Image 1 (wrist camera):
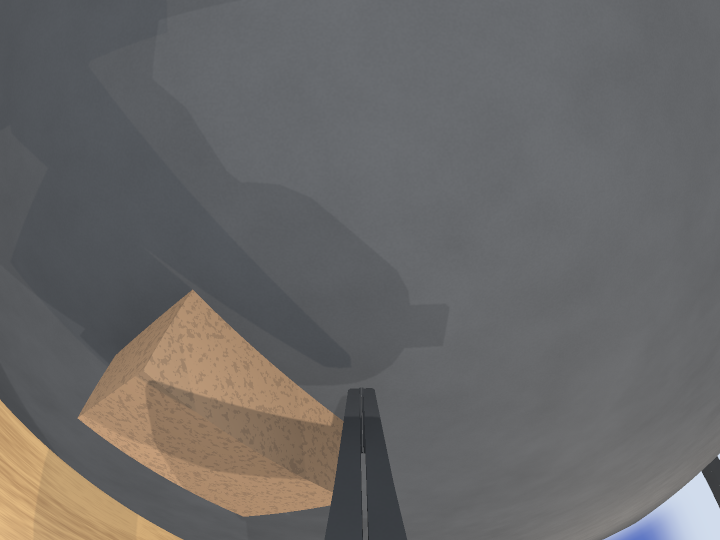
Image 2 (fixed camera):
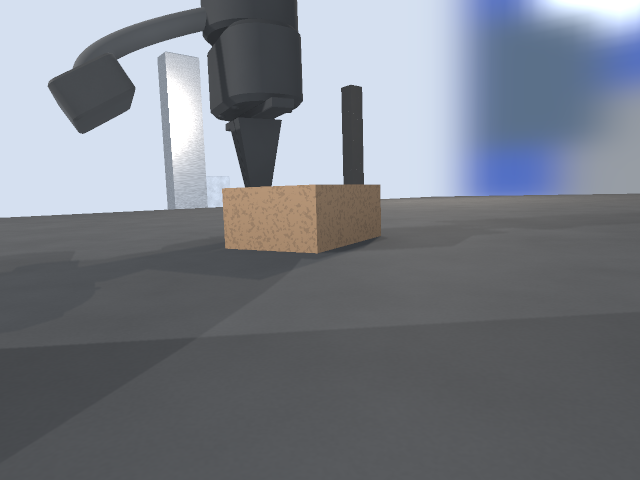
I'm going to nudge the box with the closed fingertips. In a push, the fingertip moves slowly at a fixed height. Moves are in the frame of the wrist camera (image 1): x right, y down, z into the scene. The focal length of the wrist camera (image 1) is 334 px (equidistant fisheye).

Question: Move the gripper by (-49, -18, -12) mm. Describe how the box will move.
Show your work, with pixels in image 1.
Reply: The push goes from (361, 392) to (213, 347).
In image 1, it goes mostly left.
The center of mass is at (218, 431). Projected to the push's height, it's at (224, 409).
The push's line passes above the center of mass.
Pushing left, above the center of mass, turns it counterclockwise.
Answer: It slides, and turns counterclockwise by about 20° (seen from above).
